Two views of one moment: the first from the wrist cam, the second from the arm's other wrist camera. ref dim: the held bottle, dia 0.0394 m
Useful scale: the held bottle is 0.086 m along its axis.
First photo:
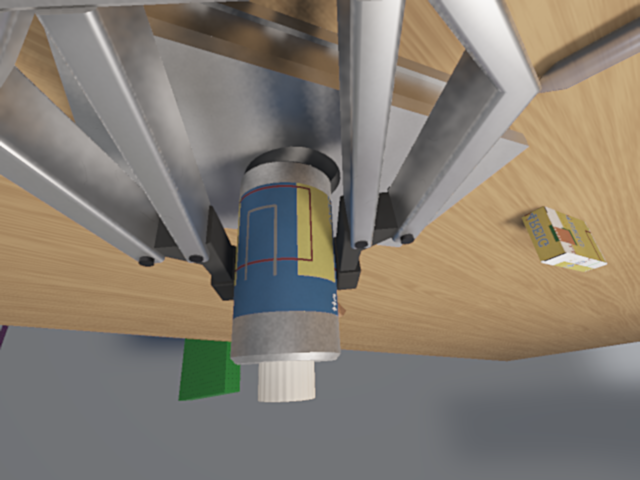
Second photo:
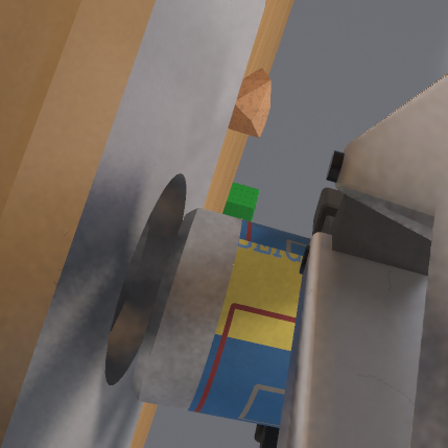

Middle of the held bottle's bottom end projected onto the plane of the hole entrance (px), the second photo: (145, 292)
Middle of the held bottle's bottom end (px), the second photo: (160, 296)
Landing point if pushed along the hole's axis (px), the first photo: (285, 178)
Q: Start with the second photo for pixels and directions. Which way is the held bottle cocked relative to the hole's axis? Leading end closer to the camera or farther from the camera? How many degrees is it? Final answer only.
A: Closer, 6°
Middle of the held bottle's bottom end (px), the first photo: (286, 184)
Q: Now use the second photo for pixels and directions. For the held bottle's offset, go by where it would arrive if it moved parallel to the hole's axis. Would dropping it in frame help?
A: No
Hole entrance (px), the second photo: (151, 274)
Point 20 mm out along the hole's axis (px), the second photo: (245, 299)
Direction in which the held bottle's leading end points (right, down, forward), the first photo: [-0.04, -0.93, 0.37]
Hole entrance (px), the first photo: (293, 180)
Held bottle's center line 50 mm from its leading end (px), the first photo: (286, 295)
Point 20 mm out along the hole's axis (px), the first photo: (295, 218)
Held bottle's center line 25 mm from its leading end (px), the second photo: (277, 324)
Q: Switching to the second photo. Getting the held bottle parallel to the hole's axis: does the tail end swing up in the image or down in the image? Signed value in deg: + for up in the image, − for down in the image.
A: -1
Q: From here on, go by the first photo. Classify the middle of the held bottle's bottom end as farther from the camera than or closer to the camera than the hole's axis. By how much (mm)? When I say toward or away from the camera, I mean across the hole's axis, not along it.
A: Closer, 2 mm
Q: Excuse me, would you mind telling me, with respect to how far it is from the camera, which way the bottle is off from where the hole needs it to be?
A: Too near the camera
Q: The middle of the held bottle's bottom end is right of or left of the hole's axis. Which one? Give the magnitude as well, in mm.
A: Left, 3 mm
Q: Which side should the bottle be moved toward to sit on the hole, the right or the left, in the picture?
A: right
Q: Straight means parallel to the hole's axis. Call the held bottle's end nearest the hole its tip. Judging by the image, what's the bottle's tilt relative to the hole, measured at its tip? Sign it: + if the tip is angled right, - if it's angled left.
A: 2°
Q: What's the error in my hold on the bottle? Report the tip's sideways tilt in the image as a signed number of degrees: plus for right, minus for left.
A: 2°
